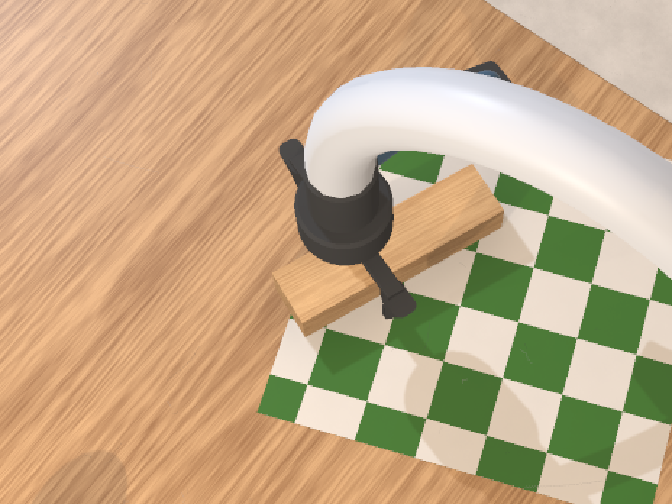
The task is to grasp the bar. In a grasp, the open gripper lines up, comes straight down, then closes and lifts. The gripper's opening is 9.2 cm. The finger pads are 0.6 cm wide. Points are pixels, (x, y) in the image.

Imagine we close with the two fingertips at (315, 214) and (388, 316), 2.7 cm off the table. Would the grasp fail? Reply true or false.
false
